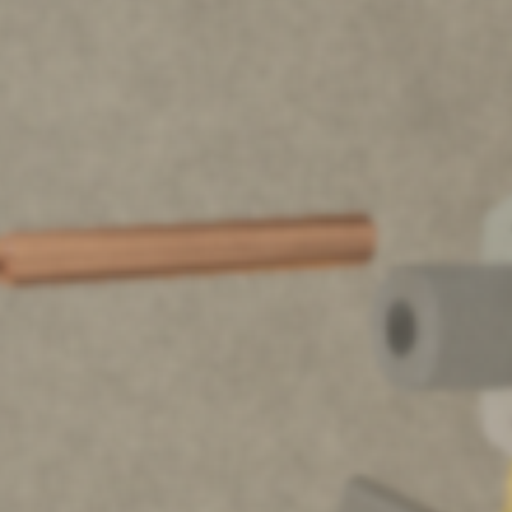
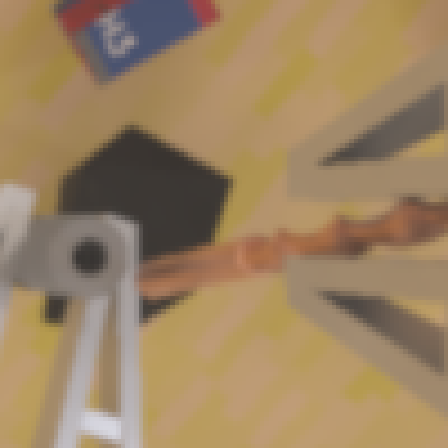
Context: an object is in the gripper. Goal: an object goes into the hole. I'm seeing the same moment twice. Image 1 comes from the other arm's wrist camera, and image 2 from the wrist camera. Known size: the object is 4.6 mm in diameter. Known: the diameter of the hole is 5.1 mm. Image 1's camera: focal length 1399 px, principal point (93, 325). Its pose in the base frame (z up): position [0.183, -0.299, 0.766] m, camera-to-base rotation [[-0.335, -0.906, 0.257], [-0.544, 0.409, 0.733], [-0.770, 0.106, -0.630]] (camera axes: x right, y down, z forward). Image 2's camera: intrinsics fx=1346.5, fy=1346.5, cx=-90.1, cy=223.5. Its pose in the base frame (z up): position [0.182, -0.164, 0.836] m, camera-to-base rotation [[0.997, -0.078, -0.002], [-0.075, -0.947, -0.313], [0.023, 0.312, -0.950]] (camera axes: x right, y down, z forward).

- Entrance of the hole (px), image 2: (90, 257)
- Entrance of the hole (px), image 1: (400, 328)
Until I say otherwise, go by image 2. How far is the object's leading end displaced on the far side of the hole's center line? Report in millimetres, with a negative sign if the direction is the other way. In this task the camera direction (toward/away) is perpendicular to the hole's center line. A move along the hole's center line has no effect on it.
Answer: 7.2
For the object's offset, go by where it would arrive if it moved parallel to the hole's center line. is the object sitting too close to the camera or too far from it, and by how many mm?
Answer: too far from the camera, 7.2 mm
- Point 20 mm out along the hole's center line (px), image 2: (150, 261)
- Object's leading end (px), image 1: (368, 238)
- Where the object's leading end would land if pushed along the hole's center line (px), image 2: (140, 279)
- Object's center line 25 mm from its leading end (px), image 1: (77, 256)
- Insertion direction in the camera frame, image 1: [0.95, -0.01, 0.32]
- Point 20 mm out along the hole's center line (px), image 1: (182, 331)
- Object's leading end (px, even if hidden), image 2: (150, 280)
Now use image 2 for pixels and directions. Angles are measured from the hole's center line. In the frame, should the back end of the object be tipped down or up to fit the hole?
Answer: down
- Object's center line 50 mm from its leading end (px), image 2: (352, 233)
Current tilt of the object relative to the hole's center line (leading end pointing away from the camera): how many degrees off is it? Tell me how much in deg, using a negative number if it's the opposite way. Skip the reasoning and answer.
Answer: 2
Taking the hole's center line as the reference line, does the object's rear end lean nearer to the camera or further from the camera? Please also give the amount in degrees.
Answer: Nearer, 2°
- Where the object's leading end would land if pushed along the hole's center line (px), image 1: (404, 239)
